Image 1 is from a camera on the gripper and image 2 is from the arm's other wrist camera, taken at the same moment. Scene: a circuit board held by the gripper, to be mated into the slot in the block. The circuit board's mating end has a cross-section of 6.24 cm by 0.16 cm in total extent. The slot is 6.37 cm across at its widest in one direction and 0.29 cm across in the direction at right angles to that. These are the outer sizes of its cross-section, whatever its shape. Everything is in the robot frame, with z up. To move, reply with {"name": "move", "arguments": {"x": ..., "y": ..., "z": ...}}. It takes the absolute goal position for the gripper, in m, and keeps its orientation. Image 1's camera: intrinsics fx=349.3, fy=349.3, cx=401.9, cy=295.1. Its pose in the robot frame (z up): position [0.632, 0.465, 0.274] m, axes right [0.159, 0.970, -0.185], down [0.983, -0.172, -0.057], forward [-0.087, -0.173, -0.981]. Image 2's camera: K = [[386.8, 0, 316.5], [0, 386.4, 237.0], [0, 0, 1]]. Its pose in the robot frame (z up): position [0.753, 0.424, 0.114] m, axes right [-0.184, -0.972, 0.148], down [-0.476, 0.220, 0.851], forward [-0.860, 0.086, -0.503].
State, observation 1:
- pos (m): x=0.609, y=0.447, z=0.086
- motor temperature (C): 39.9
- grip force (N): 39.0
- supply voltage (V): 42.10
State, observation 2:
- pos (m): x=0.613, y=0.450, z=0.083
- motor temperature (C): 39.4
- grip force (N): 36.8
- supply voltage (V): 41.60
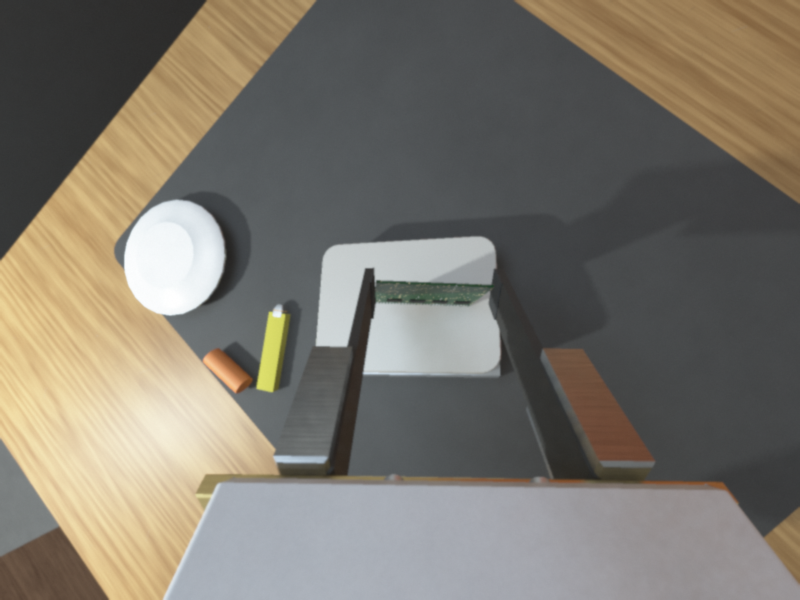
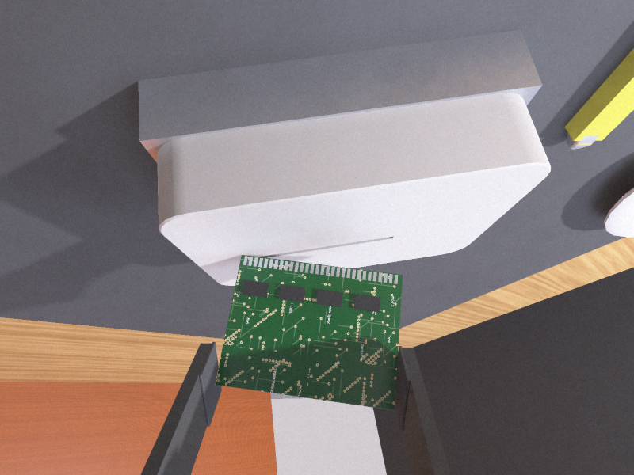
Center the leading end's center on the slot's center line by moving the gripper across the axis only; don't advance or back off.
{"name": "move", "arguments": {"x": 0.606, "y": 0.451, "z": 0.082}}
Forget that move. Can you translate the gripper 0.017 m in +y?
{"name": "move", "arguments": {"x": 0.613, "y": 0.467, "z": 0.083}}
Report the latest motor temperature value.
39.4 C
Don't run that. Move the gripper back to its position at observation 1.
{"name": "move", "arguments": {"x": 0.609, "y": 0.447, "z": 0.086}}
